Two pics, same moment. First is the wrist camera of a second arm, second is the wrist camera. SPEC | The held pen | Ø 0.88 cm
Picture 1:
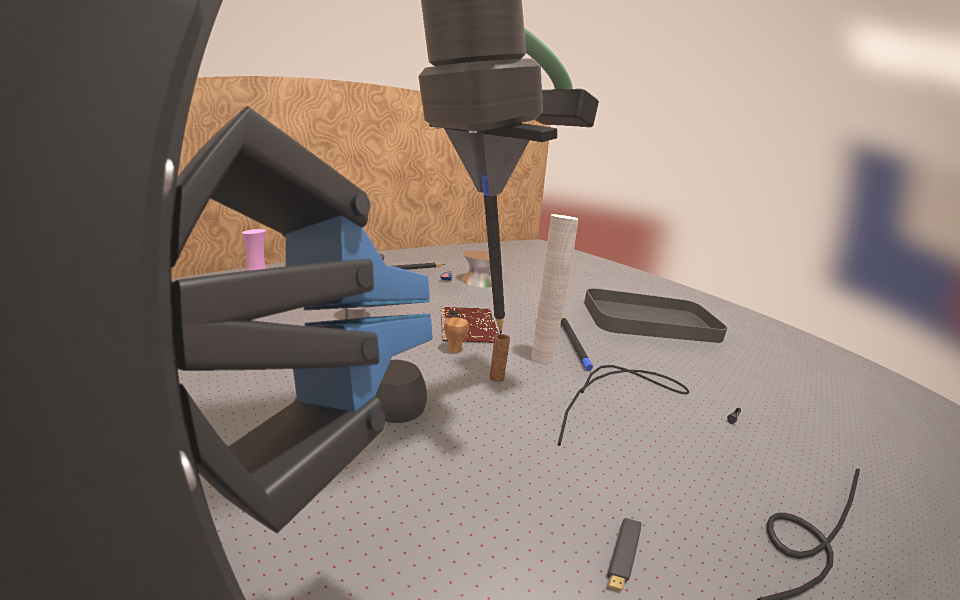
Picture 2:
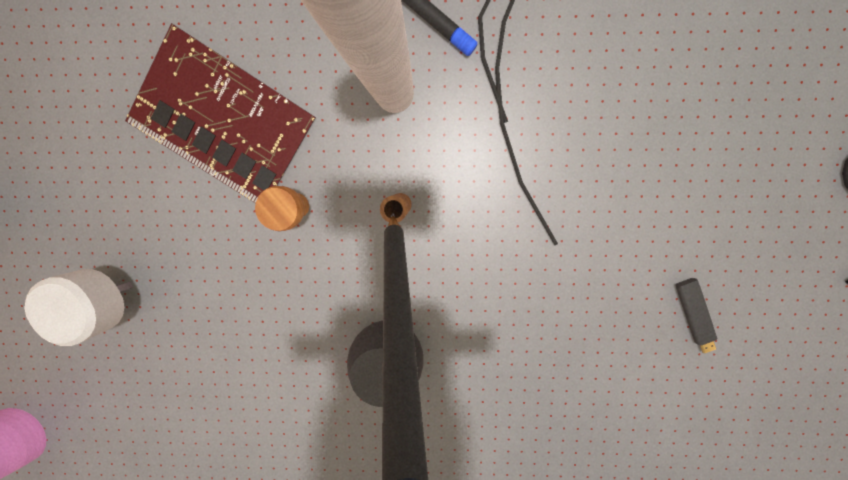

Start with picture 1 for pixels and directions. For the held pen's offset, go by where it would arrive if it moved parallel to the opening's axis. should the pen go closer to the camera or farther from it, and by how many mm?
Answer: farther from the camera, 1.5 mm
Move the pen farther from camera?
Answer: Yes
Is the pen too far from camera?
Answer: No
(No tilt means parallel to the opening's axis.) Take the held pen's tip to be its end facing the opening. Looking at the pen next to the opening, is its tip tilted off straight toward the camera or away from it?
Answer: Its tip is tilted off away from the camera.
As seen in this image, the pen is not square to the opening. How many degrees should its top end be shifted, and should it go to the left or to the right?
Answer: 8 degrees, to the right
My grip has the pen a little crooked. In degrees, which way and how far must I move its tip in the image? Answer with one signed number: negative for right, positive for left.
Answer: 8°
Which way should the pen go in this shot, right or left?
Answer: It should go right.
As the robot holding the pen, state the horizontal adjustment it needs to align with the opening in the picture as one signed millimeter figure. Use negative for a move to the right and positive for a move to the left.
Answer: -1.4 mm
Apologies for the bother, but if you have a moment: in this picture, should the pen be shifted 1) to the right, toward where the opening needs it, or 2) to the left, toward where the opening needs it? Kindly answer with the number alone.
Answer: 1
